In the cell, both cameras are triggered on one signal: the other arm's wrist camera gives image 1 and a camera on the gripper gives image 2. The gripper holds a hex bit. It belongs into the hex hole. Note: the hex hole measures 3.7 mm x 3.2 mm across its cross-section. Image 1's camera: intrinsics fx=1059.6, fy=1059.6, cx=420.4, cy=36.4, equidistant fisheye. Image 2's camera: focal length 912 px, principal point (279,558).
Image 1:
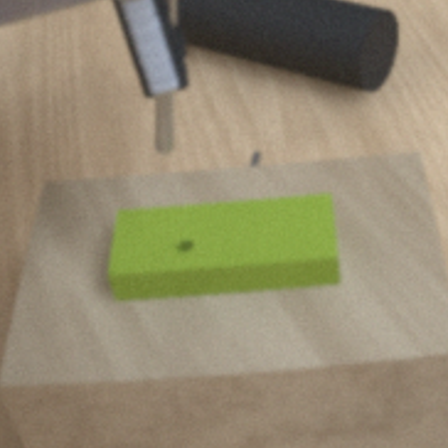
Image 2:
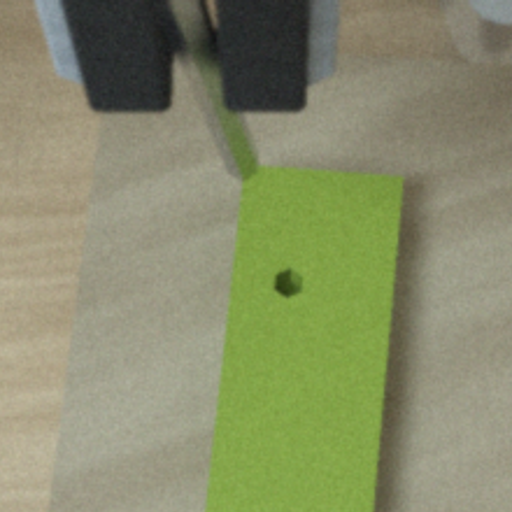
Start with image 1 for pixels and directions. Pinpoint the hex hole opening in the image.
(184,245)

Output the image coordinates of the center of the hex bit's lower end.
(163,150)

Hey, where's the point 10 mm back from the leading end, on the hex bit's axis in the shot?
(164,104)

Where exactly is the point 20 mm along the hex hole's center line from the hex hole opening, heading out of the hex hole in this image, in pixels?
(167,162)

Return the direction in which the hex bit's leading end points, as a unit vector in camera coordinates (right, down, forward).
[-0.15, 0.83, 0.54]

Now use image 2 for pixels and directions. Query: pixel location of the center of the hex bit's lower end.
(243,165)

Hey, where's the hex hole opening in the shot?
(288,282)

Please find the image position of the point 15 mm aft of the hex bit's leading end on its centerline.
(212,84)

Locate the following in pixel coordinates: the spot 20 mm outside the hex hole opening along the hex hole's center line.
(283,193)

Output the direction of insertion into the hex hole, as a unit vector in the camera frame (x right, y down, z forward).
[0.03, 0.12, 0.99]

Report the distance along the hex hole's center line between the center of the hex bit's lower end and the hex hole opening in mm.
25 mm

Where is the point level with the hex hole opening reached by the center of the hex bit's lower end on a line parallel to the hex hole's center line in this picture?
(259,282)

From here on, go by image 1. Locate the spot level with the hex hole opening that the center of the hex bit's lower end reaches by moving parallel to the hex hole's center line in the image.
(185,257)

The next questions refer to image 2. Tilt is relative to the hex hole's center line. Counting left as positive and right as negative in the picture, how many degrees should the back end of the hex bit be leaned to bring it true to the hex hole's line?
-5.4°

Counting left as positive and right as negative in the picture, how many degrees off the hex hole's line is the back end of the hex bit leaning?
5.4°

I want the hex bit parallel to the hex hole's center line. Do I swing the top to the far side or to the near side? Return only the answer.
far side

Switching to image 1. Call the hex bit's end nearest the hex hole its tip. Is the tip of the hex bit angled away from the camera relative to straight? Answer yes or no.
yes

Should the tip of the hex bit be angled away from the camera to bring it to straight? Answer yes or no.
no
